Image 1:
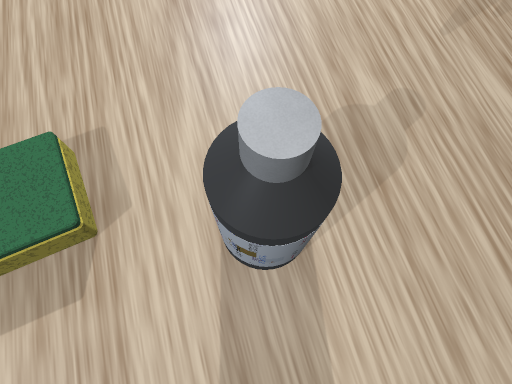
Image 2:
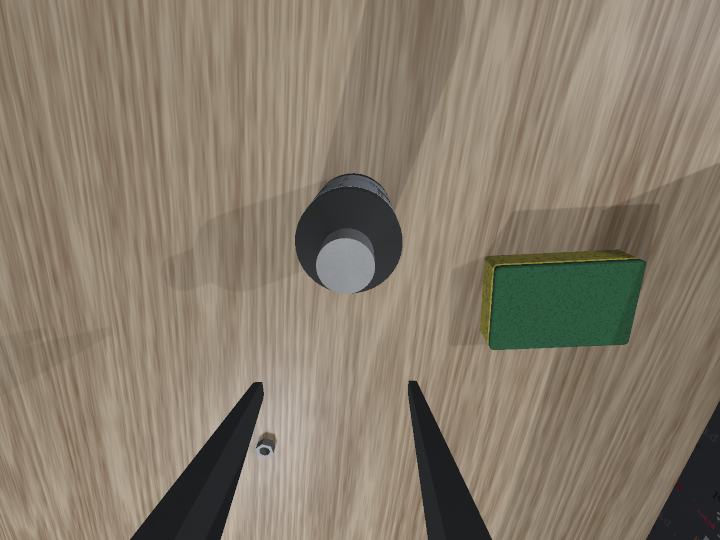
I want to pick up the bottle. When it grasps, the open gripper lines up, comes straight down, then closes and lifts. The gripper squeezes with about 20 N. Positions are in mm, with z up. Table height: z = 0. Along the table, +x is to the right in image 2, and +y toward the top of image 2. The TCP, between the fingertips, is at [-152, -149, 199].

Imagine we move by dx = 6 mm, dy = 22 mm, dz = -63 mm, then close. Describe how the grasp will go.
The fingers miss it, and close on air.

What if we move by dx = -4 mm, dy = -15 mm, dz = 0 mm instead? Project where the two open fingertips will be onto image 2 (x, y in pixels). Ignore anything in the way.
[255, 427] and [393, 426]

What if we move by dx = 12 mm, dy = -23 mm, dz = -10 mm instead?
[310, 423] and [436, 422]

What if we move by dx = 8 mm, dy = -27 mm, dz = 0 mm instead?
[294, 454] and [428, 453]
